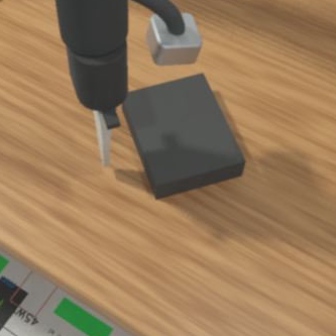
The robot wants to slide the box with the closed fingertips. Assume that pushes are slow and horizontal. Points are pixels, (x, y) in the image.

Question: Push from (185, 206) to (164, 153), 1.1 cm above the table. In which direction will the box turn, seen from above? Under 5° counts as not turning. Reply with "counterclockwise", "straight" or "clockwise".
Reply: clockwise
